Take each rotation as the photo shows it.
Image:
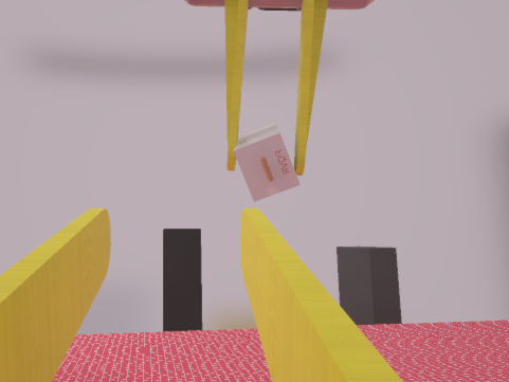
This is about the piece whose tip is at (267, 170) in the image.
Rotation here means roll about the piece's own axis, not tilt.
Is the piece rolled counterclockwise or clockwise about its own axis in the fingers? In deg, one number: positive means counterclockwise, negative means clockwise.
25
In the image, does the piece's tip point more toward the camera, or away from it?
Toward
